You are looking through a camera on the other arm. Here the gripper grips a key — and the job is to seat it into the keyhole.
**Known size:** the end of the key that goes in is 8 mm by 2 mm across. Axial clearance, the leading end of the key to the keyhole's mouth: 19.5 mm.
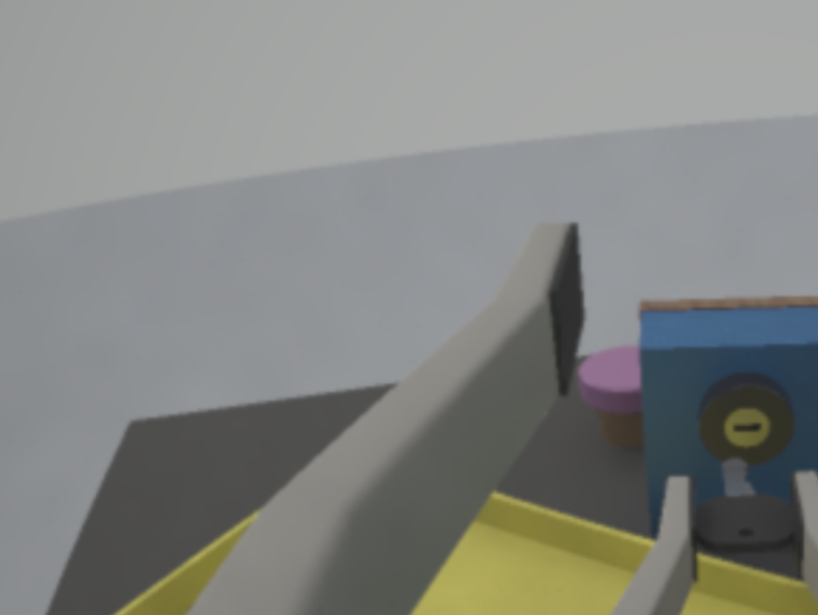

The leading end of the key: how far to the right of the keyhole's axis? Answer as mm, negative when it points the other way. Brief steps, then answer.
Tip at (735, 461), keyhole at (747, 427)
Gap along the axis ≈ 19.5 mm
Pushed straight in, it lands at (732, 427)
Its miss has a component of 14.4 px to the left
Scale that way ≈ 3.18 px/mm
Offset = 14.4 / 3.18 = 4.5 mm
=> -4.5
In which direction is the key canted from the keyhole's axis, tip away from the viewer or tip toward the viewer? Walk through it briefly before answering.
If it were straight, the key would be seen about 33° from end-on
It's seen about 26° from end-on
Its rear end leans 33 - 26 = 7° toward the viewer, so its tip points away from the viewer
=> away
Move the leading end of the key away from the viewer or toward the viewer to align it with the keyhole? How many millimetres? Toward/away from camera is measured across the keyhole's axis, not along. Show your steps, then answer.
Tip at (735, 461), keyhole at (747, 427)
Gap along the axis ≈ 19.5 mm
Pushed straight in, it lands at (732, 427)
Its miss has a component of 1.5 px toward the viewer
Scale that way ≈ 2.72 px/mm
Offset = 1.5 / 2.72 = 0.6 mm
=> away, 0.6 mm
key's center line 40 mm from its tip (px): (745, 528)
